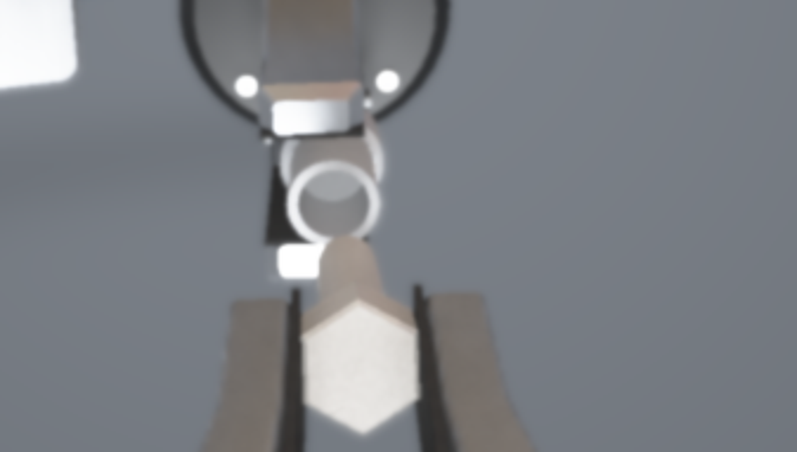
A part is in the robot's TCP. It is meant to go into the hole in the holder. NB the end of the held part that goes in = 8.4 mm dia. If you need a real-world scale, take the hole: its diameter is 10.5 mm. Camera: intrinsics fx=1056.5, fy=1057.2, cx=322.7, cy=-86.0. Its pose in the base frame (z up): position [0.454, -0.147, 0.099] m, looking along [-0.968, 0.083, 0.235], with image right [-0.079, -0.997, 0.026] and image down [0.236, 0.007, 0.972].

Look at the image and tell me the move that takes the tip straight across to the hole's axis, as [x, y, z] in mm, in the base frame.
[-0.2, 1.6, -6.3]

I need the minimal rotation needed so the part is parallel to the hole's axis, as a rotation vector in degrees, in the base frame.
[-1, -12, 1]

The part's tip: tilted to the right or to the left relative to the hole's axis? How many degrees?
left, 1 deg

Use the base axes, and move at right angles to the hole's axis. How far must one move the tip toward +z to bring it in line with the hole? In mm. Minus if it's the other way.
-6

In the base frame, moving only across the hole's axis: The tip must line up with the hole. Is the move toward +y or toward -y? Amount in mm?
+y, 2 mm

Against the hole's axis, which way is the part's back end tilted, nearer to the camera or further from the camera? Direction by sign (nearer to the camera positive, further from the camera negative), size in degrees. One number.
12

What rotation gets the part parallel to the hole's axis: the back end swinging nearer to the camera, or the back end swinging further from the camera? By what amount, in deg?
further, 12 deg

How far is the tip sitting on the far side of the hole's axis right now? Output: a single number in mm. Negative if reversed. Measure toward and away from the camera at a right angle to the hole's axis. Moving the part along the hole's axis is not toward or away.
6

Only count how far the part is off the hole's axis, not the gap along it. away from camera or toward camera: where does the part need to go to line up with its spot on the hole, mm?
toward camera, 6 mm

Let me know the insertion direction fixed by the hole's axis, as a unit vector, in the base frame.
[-0.99, 0.09, 0.06]
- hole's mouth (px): (333, 204)
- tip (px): (346, 265)
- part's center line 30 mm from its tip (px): (358, 347)
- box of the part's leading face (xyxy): [316, 235, 376, 296]
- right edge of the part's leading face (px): (376, 264)
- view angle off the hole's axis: 25 deg
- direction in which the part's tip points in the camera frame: [-0.02, 0.03, 1.00]
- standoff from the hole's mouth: 6 mm
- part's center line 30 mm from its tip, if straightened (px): (354, 401)
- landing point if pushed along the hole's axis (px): (345, 244)
